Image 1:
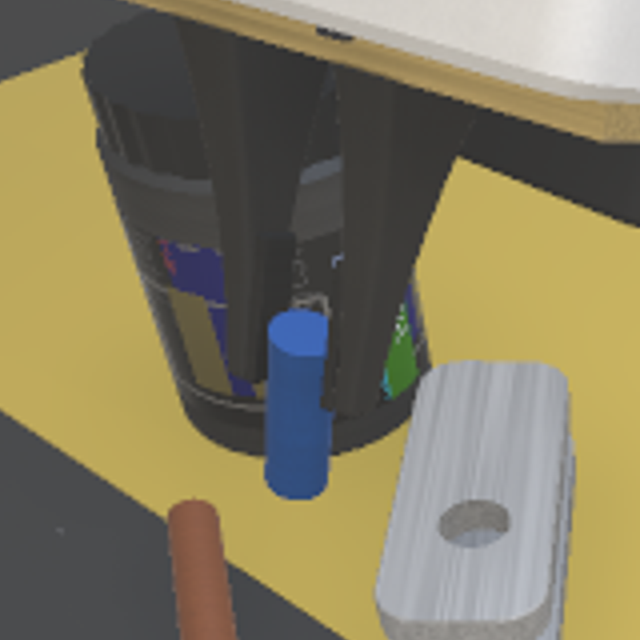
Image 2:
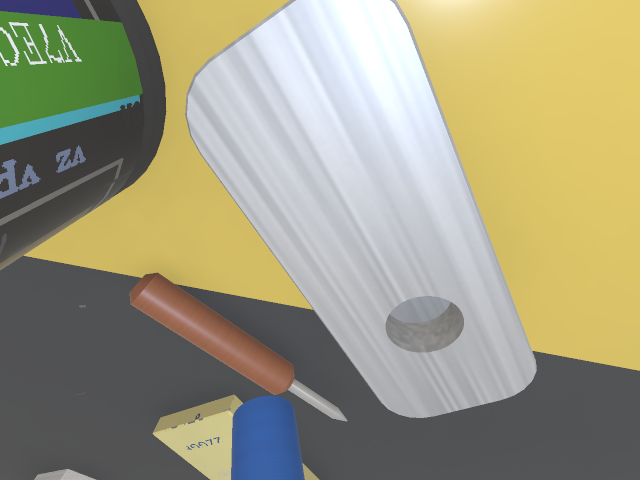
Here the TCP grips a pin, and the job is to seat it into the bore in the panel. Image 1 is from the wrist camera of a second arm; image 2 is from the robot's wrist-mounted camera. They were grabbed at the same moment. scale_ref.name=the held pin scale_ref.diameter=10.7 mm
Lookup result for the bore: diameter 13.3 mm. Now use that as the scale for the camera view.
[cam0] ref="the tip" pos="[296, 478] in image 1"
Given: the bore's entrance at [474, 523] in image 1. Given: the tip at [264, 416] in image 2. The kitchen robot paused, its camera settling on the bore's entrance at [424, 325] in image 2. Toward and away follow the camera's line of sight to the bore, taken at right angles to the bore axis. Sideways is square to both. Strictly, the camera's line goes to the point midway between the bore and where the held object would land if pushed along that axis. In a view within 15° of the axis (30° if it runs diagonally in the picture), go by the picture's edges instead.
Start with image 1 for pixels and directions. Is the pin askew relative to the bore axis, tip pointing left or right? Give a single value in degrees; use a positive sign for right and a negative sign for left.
-11.7
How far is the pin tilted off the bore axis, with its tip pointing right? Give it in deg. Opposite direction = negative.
-11.7
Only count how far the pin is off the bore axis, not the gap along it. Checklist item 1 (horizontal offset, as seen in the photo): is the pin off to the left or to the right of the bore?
Left
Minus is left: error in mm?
-28.9 mm
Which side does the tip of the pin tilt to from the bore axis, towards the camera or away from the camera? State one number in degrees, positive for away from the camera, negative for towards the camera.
10.7
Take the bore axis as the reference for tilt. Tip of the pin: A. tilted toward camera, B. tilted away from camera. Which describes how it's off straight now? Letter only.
B
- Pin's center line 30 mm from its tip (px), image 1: [302, 359]
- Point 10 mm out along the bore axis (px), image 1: [468, 482]
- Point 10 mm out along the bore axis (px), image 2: [437, 374]
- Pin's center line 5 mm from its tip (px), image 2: [265, 445]
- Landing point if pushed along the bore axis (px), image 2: [274, 369]
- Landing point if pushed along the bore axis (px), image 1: [307, 518]
